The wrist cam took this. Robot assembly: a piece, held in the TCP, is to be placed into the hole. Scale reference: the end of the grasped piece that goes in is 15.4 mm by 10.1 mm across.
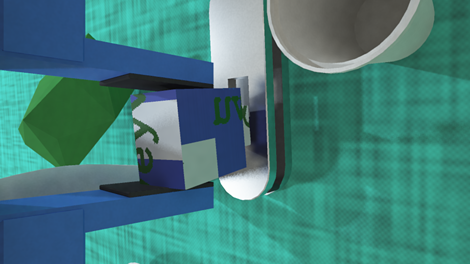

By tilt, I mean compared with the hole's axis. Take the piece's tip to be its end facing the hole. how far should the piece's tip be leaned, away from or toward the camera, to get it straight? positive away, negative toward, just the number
-5°
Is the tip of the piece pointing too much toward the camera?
No
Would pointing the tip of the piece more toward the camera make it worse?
No
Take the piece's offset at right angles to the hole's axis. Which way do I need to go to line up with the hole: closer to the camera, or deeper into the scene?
Deeper into the scene.
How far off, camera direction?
2.5 mm too close to the camera.
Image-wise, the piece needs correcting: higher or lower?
Higher
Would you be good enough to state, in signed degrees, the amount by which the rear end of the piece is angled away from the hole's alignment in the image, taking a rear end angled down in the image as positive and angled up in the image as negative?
+3°
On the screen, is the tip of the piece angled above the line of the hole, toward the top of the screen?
Yes
